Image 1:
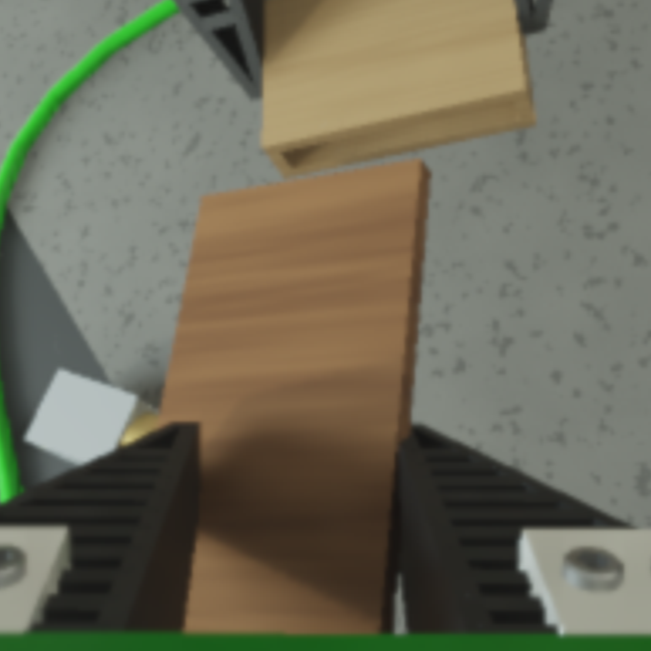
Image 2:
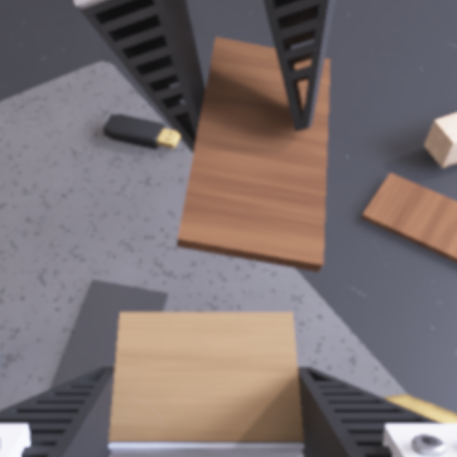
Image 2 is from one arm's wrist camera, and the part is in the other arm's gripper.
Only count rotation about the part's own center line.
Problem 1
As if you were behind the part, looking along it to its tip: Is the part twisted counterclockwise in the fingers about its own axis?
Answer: Yes
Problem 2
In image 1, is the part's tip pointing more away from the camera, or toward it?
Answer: Away
